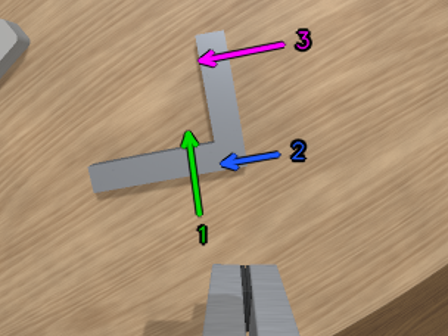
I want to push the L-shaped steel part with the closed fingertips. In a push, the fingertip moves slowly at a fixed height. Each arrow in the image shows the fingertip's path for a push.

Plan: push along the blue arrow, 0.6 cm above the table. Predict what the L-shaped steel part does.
It slides, and turns clockwise by about 20° (seen from above).
